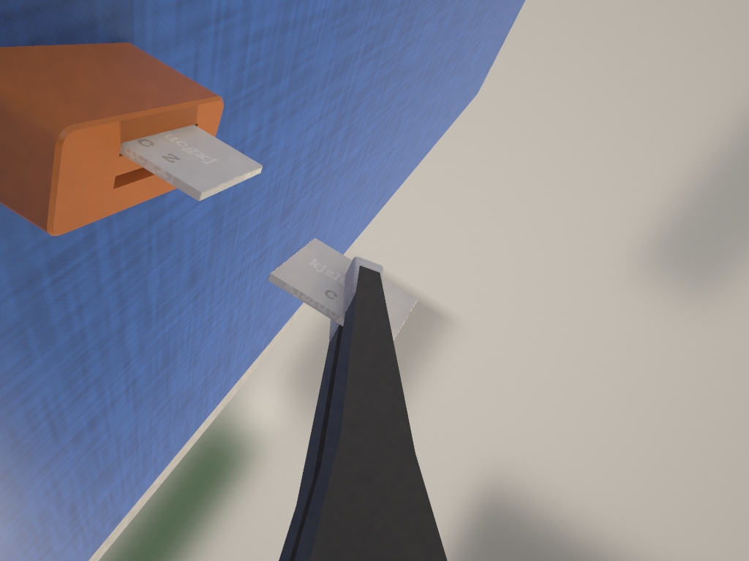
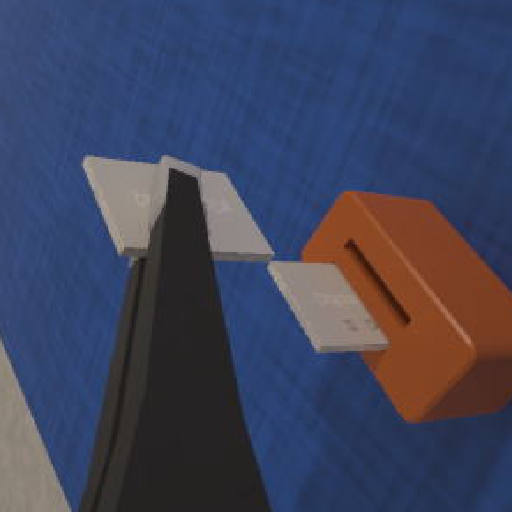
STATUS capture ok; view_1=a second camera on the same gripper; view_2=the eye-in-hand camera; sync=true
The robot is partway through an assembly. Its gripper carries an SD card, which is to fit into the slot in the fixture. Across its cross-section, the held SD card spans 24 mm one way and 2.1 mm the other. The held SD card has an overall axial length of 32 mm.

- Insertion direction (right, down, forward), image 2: [0.84, 0.09, 0.54]
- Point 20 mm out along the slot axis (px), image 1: (227, 213)
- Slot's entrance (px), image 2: (375, 281)
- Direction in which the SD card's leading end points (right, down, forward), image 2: [0.84, 0.09, 0.54]
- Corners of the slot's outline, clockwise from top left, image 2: (350, 237), (411, 320), (403, 330), (343, 246)
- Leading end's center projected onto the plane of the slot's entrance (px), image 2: (370, 226)
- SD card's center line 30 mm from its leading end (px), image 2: (111, 203)
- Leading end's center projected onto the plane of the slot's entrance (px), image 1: (175, 186)
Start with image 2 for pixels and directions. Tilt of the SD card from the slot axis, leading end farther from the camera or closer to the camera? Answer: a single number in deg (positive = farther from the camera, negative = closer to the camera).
0.0
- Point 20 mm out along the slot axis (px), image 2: (308, 279)
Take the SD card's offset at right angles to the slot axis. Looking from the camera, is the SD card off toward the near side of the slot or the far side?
Far side
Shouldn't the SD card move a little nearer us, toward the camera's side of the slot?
Yes
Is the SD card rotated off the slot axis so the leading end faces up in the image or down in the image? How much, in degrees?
0.0°
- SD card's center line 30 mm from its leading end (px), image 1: (396, 320)
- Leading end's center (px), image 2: (246, 215)
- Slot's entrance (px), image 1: (155, 169)
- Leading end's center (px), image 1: (292, 257)
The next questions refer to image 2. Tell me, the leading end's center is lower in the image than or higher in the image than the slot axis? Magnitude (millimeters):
Higher, 12.2 mm
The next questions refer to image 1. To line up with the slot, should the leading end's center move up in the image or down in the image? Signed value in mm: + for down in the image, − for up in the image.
-0.9
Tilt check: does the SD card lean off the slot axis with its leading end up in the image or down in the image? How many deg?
0.0°
